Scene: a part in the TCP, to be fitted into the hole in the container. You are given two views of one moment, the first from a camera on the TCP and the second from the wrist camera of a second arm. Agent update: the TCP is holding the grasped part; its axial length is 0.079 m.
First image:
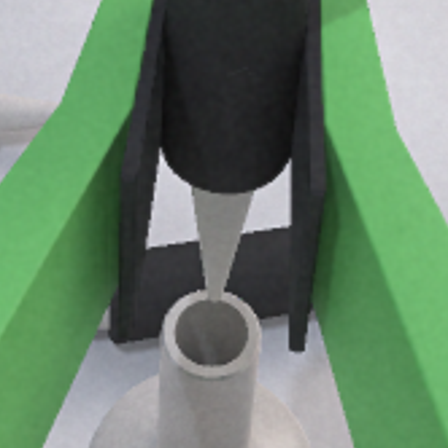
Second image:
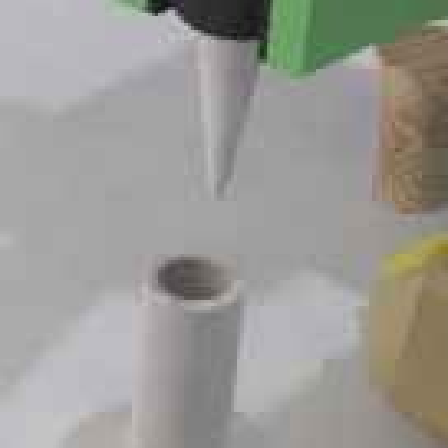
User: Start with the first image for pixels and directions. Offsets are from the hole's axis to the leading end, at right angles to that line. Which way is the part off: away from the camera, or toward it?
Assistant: toward
